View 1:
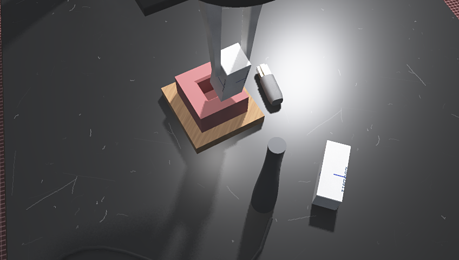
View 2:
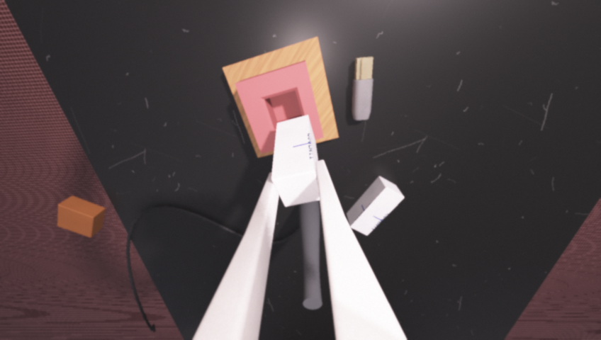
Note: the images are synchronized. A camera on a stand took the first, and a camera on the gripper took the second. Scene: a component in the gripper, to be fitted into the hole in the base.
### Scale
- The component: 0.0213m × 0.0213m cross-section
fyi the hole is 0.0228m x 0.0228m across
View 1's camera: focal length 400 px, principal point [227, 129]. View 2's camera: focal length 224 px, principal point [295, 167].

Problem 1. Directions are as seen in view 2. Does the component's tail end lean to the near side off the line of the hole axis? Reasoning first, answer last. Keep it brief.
If it were straight, the component would be seen about 18° from end-on
It's seen about 32° from end-on
Its tail end leans 32 - 18 = 14° to the far side, so its leading end points to the near side
Final answer: no

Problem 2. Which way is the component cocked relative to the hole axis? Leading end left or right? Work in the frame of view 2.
left

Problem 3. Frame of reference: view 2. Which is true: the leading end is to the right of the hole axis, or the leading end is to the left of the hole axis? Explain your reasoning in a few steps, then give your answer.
Leading end at [296, 132], hole at [284, 111]
Gap along the axis ≈ 10.8 mm
Pushed straight in, it lands at [297, 127]
Its miss has a component of 15.6 px right
Scale that way ≈ 1.38 px/mm
Offset = 15.6 / 1.38 = 11.3 mm
Final answer: right

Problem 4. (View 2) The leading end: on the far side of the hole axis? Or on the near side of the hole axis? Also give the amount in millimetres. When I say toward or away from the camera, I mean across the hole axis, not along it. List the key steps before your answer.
View 2: leading end at [296, 132], hole at [284, 111]
View 1: leading end at [225, 87], hole at [213, 85]
Let g be the gap along the axis, d the offset away from view 2's camera, and s the offset to the right in view 2
s ≈ 11.3 mm
In view 2 it looks 10.5 mm out along the axis: 0.24 g + 0.96 d - 0.14 s = 10.5
In view 1 it looks -1.6 mm out along the axis: 0.59 g - 0.81 d = -1.6
Solving: g = 10.8 mm, d = 9.9 mm
Final answer: 9.9 mm to the far side

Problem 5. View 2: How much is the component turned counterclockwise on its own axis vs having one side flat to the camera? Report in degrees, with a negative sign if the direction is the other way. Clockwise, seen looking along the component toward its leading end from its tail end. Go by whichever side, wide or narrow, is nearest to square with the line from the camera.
14
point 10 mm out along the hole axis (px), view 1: [212, 79]
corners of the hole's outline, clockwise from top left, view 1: [196, 82], [218, 72], [229, 89], [208, 99]
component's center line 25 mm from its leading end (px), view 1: [228, 75]
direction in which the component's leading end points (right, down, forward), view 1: [-0.10, 0.29, 0.95]
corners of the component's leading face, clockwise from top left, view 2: [278, 123], [307, 115], [314, 140], [287, 146]
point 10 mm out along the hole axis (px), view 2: [283, 114]
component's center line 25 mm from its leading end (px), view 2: [297, 154]
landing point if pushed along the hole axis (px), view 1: [225, 94]

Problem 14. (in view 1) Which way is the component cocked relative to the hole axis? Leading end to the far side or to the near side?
far side

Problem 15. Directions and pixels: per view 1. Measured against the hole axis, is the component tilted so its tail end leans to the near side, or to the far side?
near side

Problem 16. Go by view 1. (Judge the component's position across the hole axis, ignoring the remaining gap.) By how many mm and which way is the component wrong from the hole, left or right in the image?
11.5 mm right

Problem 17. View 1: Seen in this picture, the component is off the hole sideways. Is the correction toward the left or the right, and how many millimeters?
Toward the left, 11.5 mm
